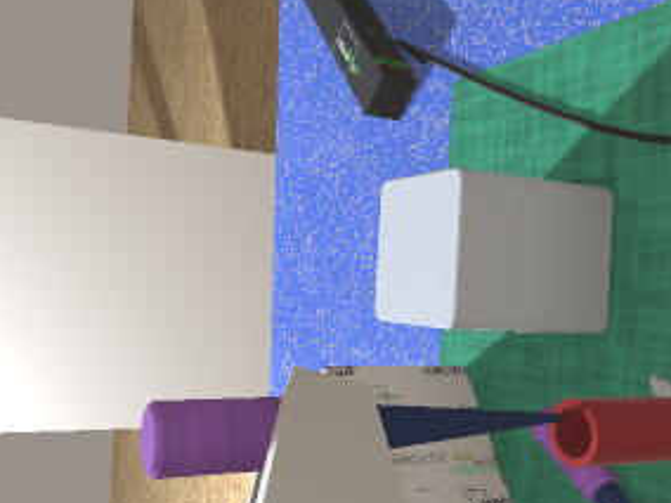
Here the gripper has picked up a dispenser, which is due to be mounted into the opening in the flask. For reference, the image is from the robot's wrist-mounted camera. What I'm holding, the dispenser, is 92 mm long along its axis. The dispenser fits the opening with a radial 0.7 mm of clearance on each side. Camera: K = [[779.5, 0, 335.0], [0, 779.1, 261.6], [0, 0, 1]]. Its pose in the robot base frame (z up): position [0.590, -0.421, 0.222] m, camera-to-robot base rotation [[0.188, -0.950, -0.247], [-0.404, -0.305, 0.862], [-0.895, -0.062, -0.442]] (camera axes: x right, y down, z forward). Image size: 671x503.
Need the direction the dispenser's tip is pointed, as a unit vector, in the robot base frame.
[0.02, -0.01, -1.00]

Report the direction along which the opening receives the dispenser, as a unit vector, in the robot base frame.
[0.00, 0.00, -1.00]

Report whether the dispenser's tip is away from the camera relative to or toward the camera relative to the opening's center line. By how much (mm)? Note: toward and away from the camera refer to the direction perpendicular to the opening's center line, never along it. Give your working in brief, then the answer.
Tip at (557, 417), opening at (572, 432)
Gap along the axis ≈ 1.4 mm
Pushed straight in, it lands at (562, 417)
Its miss has a component of 9.0 px away from the camera
Scale that way ≈ 3.15 px/mm
Offset = 9.0 / 3.15 = 2.9 mm
So: away, 2.9 mm

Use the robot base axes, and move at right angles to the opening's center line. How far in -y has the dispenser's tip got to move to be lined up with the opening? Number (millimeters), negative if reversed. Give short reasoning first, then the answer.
Move down in the image ≈ 3.4 mm, along [-0.87, -0.50, 0.00]
Move away from the camera ≈ -2.9 mm, along [-0.50, 0.87, 0.00]
y: 3.4 × -0.5 + -2.9 × 0.87 = -4.2 mm
So: 4.2

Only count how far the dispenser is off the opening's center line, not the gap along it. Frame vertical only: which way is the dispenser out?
Toward the top

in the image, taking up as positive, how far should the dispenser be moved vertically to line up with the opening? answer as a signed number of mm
-3.4 mm

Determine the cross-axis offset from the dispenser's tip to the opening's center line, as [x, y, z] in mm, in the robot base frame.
[-1.5, -4.2, 0.0]

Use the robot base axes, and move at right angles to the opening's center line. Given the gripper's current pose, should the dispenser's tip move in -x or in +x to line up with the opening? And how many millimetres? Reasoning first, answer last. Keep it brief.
Move down in the image ≈ 3.4 mm, along [-0.87, -0.50, 0.00]
Move away from the camera ≈ -2.9 mm, along [-0.50, 0.87, 0.00]
x: 3.4 × -0.87 + -2.9 × -0.5 = -1.5 mm
So: -x, 1.5 mm

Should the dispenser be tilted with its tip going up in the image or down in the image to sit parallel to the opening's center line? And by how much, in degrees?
down, 1°

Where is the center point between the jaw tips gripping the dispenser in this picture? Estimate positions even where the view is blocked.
(312, 416)

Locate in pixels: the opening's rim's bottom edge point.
(575, 459)

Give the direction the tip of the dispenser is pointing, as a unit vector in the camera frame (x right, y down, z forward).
[0.90, 0.04, 0.43]

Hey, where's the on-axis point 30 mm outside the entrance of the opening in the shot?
(461, 437)

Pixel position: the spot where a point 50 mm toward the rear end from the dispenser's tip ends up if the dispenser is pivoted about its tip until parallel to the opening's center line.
(361, 424)

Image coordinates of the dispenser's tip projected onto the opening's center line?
(567, 433)
